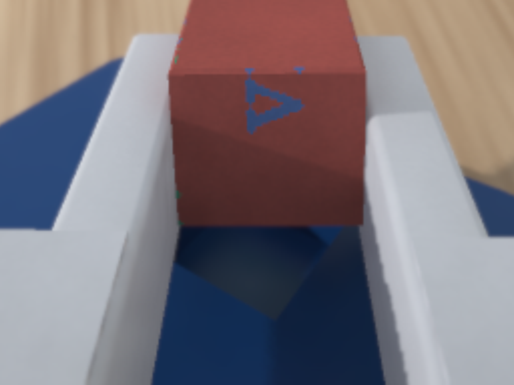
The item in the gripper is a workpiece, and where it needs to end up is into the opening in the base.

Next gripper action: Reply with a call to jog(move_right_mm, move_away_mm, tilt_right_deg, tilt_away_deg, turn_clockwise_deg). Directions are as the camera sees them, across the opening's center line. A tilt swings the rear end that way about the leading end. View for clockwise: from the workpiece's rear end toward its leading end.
jog(-3.0, 2.1, 1, -1, 33)

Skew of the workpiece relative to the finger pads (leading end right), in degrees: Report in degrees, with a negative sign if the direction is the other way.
1
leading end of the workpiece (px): [270, 168]
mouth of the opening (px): [250, 222]
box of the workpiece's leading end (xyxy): [182, 122, 358, 226]
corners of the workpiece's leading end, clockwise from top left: [201, 123], [340, 122], [358, 225], [182, 226]
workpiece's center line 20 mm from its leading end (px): [267, 41]

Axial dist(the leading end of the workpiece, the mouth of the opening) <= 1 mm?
no
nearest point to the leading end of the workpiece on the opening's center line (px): [249, 159]
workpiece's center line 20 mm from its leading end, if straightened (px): [269, 42]
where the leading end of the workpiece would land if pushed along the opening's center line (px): [271, 233]
